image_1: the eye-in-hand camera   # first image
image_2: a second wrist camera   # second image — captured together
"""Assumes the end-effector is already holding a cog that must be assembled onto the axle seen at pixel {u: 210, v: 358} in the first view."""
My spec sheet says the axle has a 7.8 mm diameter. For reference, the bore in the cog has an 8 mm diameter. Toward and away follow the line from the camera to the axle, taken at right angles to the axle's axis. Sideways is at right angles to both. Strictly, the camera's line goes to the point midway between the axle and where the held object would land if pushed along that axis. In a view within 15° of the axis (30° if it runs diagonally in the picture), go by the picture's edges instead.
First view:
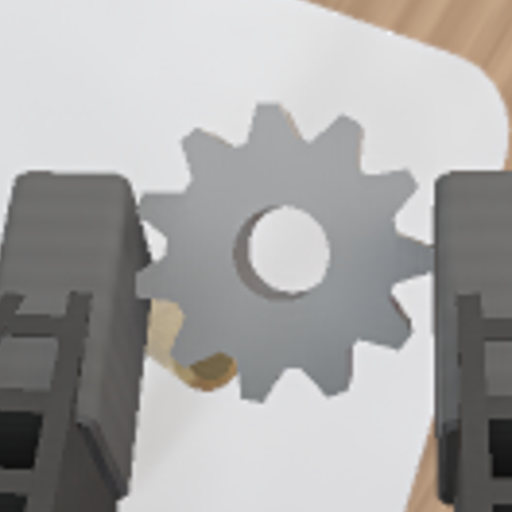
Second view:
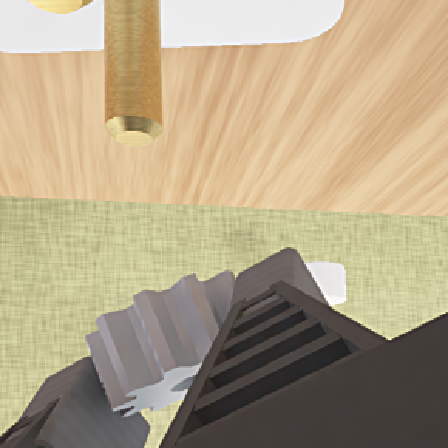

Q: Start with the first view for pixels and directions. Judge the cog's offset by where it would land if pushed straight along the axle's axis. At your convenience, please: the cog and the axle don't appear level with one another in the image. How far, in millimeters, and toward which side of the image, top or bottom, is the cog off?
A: Toward the top, 13 mm
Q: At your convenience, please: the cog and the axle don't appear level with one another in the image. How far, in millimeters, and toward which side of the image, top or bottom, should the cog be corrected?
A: Toward the bottom, 13 mm
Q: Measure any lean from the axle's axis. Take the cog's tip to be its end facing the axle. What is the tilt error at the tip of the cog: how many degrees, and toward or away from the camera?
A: 21° away from the camera
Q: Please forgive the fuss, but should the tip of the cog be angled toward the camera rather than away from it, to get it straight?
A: Yes
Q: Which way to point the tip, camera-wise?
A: Toward the camera.
